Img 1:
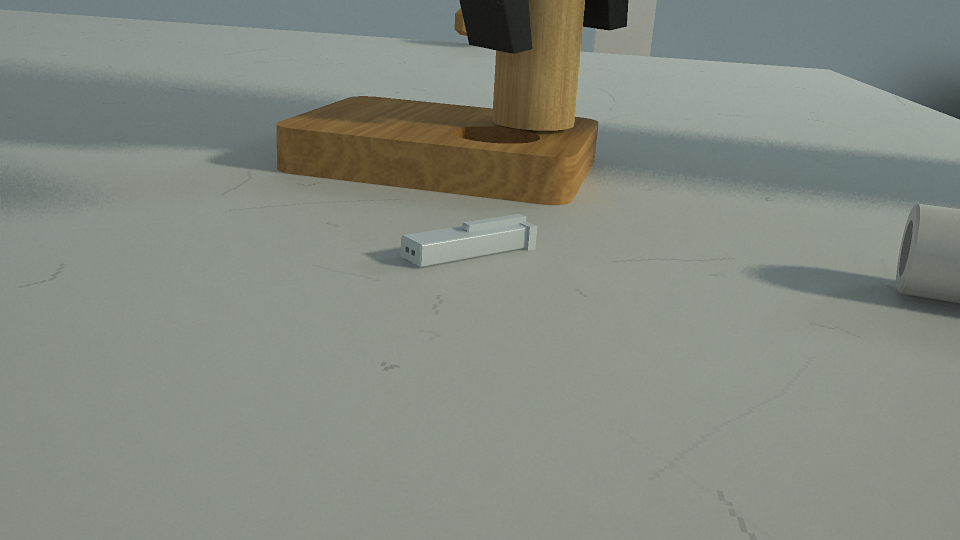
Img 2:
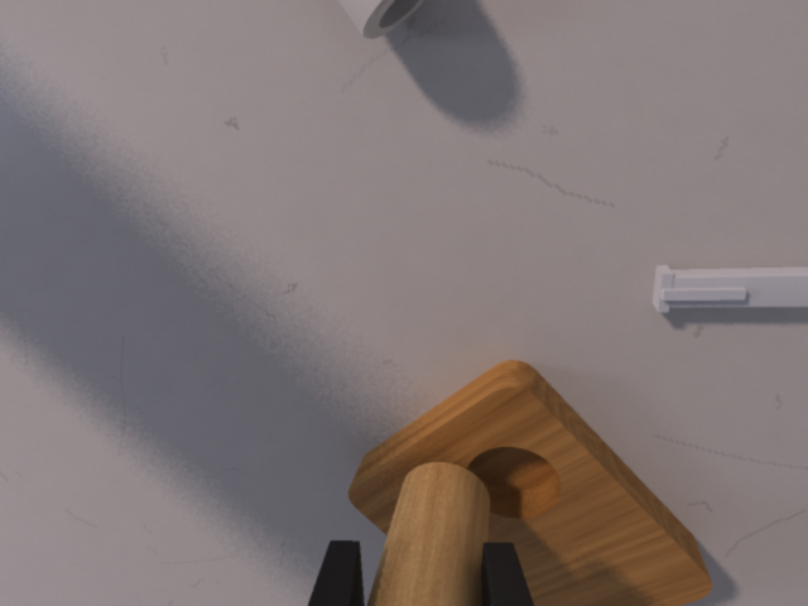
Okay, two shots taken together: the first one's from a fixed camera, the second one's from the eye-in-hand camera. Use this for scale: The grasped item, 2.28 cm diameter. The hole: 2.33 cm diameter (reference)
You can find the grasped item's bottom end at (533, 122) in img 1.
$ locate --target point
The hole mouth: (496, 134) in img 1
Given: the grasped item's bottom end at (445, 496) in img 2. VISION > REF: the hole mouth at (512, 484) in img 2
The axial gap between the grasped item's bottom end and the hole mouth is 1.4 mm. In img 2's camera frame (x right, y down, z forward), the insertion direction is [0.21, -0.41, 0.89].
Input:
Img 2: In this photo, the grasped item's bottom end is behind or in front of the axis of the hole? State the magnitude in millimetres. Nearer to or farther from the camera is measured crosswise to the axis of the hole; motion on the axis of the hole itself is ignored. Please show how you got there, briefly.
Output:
Img 2: tip at (445, 496), hole at (512, 484)
Img 1: tip at (533, 122), hole at (496, 134)
Let g be the gap along the axis, d the offset away from img 2's camera, and s the offset to the right in img 2
s ≈ -16.1 mm
In img 2 it looks 4.9 mm out along the axis: 0.71 g + 0.71 d + 0.06 s = 4.9
In img 1 it looks 4.0 mm out along the axis: 0.98 g + 0.16 d - 0.1 s = 4.0
Solving: g = 1.3 mm, d = 7.0 mm
Final answer: 7.0 mm behind

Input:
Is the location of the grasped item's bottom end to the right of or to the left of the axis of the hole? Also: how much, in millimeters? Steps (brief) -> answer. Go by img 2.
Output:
Tip at (445, 496), hole at (512, 484)
Gap along the axis ≈ 1.4 mm
Pushed straight in, it lands at (446, 492)
Its miss has a component of 64.5 px to the left
Scale that way ≈ 4.01 px/mm
Offset = 64.5 / 4.01 = 16.1 mm
Final answer: 16.1 mm left

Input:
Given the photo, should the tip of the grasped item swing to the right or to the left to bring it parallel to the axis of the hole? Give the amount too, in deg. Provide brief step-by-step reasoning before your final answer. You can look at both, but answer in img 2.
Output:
Tip at (445, 496)
20 mm back along its center line: (432, 567)
If it were straight, that would be at (430, 567)
The difference has a component of 1.5 px to the right
At about 4.6 px/mm, that's 1.5 / 4.6 = 0.3 mm
Its back end leans asin(0.3 / 20) = 1° that way, so its tip points to the left
Final answer: 1 degree right
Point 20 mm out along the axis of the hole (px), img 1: (501, 56)
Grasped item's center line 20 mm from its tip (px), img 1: (538, 48)
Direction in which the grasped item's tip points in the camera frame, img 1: [-0.05, 0.94, 0.35]
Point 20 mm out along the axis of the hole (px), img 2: (509, 555)
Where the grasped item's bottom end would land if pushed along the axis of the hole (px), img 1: (532, 127)

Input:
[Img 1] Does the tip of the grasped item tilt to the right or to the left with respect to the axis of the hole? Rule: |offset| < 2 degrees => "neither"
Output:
neither

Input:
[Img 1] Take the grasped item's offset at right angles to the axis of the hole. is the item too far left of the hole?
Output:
no
